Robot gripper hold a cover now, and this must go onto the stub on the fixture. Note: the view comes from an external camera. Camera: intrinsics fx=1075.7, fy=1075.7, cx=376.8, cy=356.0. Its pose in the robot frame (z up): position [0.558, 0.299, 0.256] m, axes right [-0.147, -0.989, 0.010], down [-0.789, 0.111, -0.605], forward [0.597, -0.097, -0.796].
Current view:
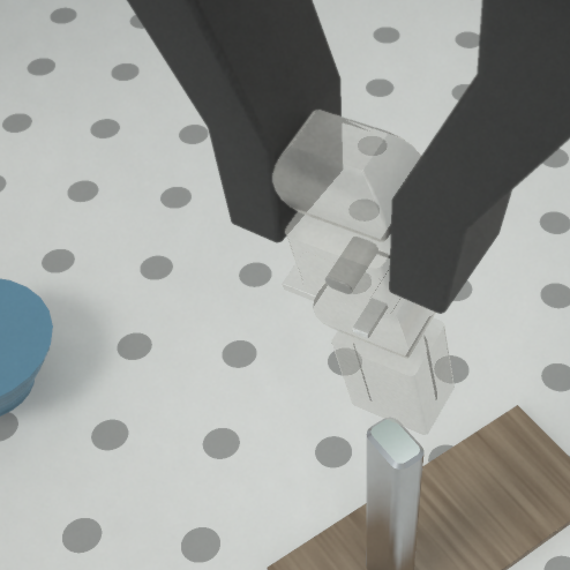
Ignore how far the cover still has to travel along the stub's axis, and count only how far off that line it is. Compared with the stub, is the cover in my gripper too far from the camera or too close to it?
It's too close to the camera.

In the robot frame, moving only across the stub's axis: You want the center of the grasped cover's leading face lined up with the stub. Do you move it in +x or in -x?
+x

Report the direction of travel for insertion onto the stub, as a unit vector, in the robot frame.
[0.00, 0.00, -1.00]

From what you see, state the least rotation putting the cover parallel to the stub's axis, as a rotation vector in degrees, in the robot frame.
[9, 4, 0]

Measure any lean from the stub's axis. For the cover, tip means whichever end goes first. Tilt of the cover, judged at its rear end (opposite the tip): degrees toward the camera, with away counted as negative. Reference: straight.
6°

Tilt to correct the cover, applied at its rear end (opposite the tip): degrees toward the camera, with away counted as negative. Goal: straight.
-6°

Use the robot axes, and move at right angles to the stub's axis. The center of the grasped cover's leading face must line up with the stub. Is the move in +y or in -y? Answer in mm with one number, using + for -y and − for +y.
-0.8

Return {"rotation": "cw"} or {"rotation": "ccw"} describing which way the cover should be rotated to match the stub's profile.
{"rotation": "cw"}

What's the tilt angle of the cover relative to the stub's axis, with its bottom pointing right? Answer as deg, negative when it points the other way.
8

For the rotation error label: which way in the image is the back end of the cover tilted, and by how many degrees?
Left, 8°

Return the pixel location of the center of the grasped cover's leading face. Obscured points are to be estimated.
(403, 395)

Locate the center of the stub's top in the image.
(395, 440)

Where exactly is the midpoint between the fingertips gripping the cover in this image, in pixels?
(364, 226)

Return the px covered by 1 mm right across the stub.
4.8

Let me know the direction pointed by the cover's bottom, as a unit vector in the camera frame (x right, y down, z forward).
[0.14, 0.52, 0.84]

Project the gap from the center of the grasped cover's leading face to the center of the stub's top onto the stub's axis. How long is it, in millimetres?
18.8 mm

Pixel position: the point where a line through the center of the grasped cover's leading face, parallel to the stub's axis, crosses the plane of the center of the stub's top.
(400, 447)

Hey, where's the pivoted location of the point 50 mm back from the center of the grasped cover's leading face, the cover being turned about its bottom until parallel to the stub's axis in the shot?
(412, 212)

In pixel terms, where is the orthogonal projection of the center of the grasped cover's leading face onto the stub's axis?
(397, 388)

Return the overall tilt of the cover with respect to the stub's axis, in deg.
10°
